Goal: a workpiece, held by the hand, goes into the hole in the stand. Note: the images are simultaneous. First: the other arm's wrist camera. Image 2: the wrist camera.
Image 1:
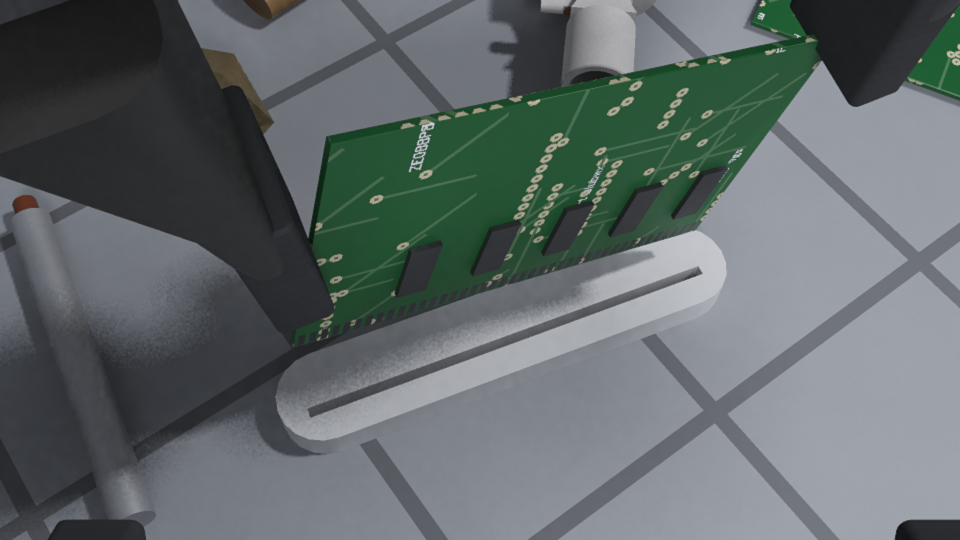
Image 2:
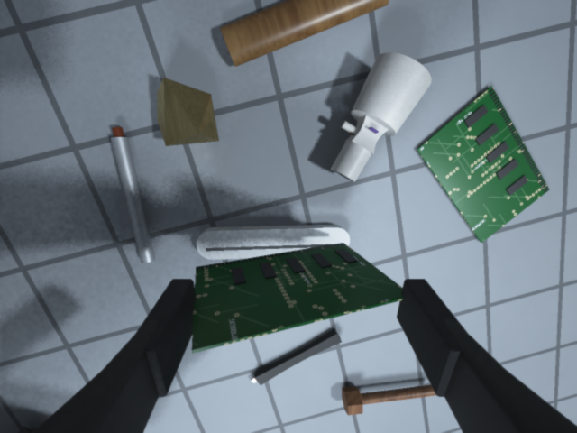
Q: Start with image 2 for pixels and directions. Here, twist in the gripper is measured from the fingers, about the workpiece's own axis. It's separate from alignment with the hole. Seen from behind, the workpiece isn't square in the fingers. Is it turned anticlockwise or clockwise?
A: anticlockwise
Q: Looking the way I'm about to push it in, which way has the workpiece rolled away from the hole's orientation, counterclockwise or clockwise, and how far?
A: Counterclockwise, 2.4°.
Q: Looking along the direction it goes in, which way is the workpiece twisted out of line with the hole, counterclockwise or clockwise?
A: It's twisted 2.4° counterclockwise out of line.
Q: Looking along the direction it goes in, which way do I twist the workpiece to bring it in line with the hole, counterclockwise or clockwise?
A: Twist it 2.4° clockwise.
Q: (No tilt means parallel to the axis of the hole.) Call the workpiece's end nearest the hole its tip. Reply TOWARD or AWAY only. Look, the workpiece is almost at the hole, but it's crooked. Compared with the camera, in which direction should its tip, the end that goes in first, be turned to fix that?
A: AWAY
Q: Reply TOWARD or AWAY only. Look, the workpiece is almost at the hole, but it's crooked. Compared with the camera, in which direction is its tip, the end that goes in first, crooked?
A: TOWARD
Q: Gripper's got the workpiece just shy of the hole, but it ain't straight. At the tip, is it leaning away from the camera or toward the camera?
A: Toward
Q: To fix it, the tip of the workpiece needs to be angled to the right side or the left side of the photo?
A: It needs to be angled to the right side.
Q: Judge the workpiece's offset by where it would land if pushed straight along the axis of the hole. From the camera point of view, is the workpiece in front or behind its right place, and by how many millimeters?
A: In front, 2.9 mm
